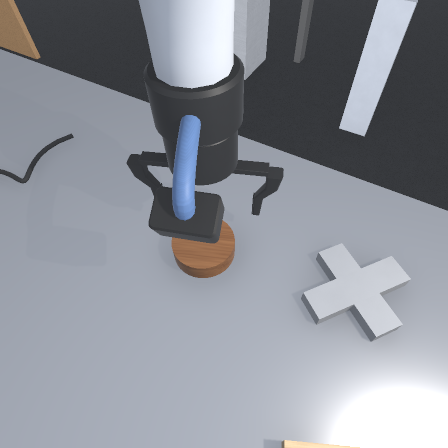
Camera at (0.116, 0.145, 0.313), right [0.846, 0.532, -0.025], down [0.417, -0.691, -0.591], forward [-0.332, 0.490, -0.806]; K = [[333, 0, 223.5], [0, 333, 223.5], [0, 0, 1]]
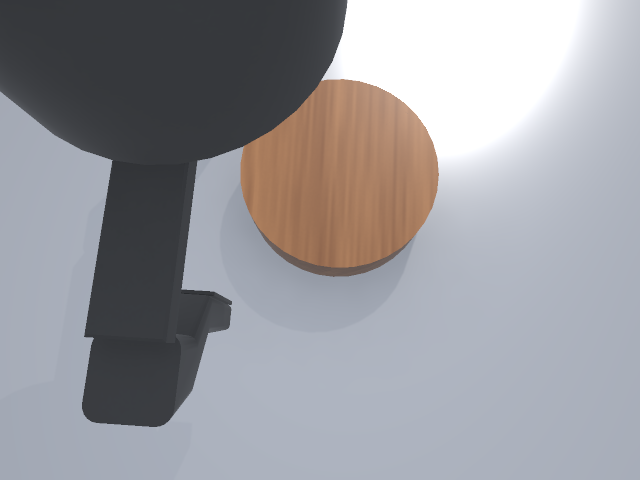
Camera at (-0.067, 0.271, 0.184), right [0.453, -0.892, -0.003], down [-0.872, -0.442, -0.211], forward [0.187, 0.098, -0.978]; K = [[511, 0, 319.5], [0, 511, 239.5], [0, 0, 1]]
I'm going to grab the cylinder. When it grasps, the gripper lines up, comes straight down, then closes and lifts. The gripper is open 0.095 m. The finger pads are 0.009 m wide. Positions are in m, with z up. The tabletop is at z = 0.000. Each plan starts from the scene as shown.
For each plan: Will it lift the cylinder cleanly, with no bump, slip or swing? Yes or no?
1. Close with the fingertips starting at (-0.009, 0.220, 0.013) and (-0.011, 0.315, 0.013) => No
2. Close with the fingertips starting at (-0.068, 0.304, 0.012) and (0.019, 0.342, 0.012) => No
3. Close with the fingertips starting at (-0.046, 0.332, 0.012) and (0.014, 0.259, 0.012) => Yes
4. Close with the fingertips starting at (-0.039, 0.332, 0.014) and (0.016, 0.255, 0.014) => Yes
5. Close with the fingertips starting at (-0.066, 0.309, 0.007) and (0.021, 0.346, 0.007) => No
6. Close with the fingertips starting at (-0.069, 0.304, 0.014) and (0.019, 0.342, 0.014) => No
